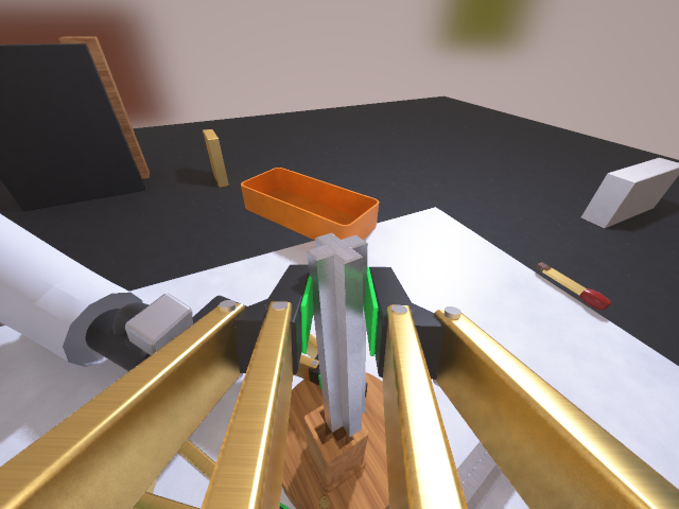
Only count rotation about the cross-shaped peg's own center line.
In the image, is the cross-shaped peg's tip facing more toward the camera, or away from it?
Away
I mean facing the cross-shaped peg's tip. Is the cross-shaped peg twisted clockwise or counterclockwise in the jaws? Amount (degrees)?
32° clockwise
